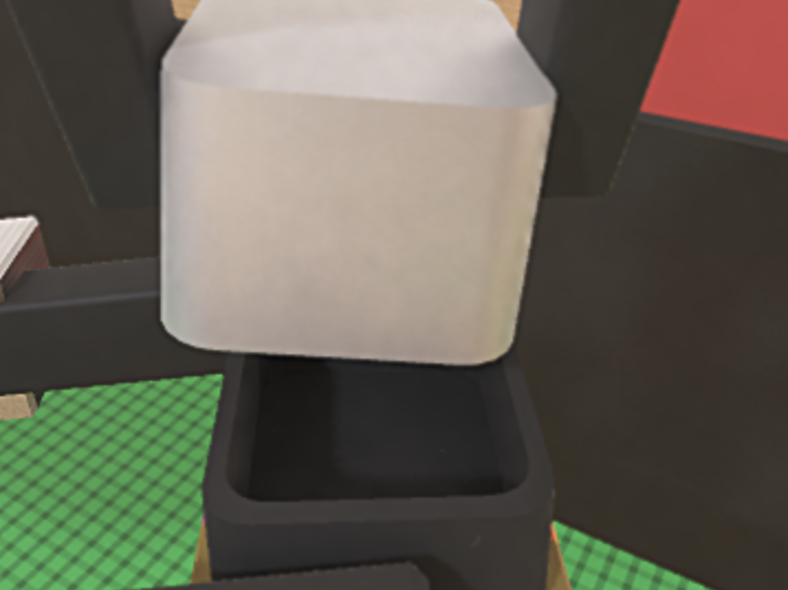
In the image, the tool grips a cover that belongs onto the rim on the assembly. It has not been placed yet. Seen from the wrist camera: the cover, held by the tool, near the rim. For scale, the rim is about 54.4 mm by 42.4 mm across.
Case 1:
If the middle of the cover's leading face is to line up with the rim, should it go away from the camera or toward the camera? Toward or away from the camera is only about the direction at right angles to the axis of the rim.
Toward
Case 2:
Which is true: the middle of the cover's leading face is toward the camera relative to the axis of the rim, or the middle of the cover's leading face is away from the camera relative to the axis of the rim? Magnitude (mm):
Away, 14.6 mm
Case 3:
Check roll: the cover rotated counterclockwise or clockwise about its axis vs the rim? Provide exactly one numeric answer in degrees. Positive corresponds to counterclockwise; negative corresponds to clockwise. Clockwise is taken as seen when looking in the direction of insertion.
0
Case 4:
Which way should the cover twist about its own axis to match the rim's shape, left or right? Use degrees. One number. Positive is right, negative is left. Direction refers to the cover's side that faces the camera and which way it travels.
0
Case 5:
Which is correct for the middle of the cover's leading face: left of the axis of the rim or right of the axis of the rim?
Left
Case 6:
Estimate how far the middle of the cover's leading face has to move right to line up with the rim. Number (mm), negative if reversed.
4.5
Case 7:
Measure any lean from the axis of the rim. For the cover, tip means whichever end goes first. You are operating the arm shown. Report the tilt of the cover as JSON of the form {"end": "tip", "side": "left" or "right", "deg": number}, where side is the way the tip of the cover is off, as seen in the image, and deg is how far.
{"end": "tip", "side": "left", "deg": 6}
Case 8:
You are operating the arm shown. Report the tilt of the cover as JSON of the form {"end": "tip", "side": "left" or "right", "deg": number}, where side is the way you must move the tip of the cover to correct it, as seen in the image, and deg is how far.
{"end": "tip", "side": "right", "deg": 6}
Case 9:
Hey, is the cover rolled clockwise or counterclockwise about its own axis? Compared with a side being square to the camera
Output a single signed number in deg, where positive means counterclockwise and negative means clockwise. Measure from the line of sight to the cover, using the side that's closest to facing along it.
2
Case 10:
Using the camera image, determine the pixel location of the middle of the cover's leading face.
[339, 244]
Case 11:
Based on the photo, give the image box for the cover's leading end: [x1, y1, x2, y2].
[149, 158, 522, 369]
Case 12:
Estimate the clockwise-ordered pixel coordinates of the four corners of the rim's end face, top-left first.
[243, 275], [492, 269], [566, 515], [193, 526]
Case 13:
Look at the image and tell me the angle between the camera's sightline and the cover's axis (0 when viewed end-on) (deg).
61°
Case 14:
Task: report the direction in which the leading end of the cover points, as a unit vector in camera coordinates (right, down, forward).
[-0.09, 0.92, 0.37]
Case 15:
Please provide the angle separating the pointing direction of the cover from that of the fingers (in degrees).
30°
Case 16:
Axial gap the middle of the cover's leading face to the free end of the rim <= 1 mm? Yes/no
No
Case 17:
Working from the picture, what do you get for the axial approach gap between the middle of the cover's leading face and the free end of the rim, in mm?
12.6 mm
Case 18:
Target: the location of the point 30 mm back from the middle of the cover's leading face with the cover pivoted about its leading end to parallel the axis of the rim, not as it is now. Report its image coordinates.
[333, 54]
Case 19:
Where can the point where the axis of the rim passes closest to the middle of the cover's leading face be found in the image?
[371, 295]
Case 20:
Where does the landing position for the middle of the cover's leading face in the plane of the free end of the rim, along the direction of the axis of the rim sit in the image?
[341, 314]
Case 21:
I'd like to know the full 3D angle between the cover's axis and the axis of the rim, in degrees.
6°
